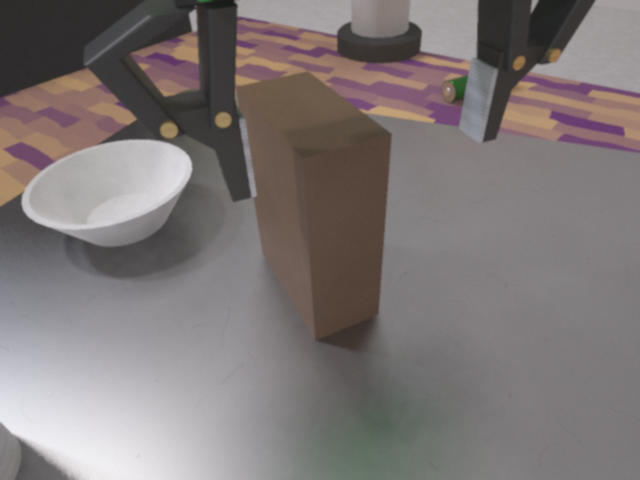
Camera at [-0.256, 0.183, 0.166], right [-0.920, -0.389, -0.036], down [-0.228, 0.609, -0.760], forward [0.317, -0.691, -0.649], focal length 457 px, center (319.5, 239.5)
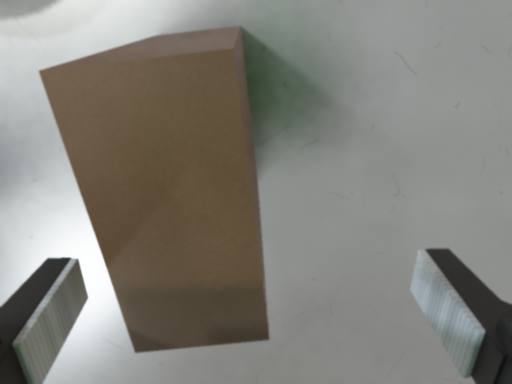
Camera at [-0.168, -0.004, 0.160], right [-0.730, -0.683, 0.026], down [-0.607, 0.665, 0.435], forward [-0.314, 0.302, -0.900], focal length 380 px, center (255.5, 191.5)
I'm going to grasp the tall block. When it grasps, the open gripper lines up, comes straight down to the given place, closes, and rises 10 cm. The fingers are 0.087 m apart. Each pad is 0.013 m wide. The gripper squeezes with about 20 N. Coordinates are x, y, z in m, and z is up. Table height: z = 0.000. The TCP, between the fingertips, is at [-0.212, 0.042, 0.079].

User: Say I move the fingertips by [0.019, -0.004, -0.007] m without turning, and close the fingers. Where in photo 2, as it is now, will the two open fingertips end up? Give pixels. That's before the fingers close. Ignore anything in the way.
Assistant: [39, 212] and [370, 206]

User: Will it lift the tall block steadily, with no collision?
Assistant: Yes
